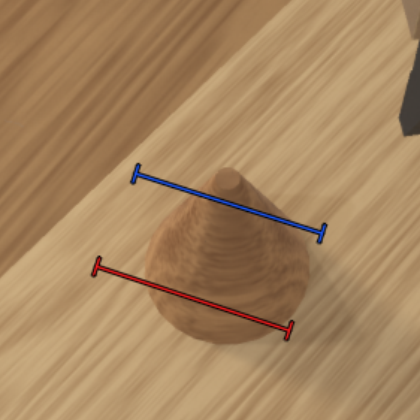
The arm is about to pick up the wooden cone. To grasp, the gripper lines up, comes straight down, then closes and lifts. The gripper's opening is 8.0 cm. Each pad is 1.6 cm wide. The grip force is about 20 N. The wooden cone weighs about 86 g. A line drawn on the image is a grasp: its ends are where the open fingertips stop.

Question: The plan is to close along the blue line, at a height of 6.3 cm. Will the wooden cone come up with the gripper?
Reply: Yes
